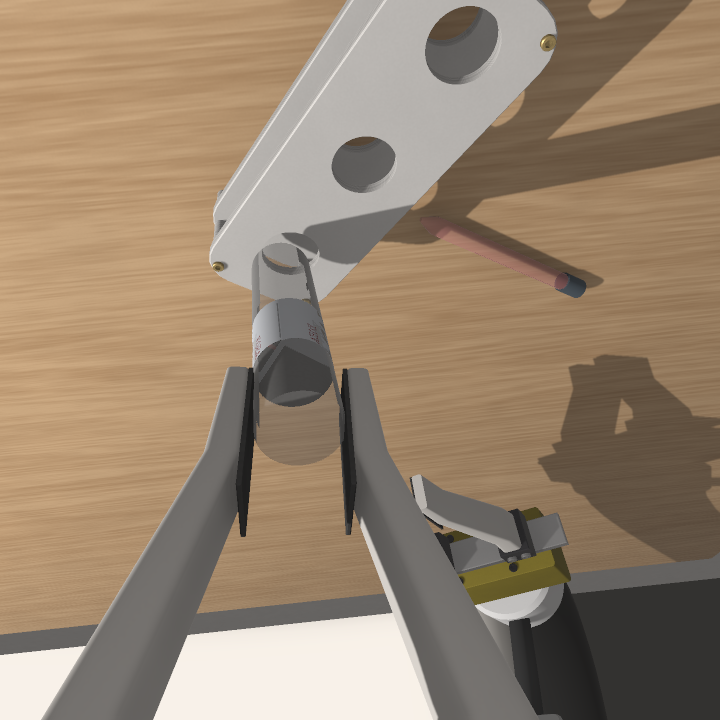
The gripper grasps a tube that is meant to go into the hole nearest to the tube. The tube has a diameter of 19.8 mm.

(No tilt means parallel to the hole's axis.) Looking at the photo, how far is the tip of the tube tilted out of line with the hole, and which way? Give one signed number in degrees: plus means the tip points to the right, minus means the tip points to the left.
-3°
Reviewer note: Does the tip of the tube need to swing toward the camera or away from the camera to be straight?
The tip needs to swing 23° toward the camera.
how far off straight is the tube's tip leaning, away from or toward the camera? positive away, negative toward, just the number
+23°
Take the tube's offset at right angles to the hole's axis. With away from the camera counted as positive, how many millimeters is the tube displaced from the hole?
-5 mm
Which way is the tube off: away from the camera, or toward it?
toward
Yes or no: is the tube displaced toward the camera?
Yes
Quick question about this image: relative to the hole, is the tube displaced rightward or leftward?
It's displaced leftward.
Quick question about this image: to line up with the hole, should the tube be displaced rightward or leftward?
It should be displaced rightward.
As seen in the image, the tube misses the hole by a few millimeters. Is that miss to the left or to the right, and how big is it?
To the left, 4 mm
